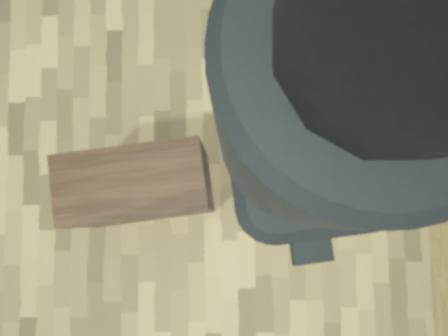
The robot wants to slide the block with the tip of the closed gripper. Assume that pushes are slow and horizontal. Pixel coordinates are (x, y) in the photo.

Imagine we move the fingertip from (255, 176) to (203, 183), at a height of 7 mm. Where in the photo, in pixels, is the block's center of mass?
(141, 187)

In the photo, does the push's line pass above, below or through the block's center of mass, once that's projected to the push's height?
Through it

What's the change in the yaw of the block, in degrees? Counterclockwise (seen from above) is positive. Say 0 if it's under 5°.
0
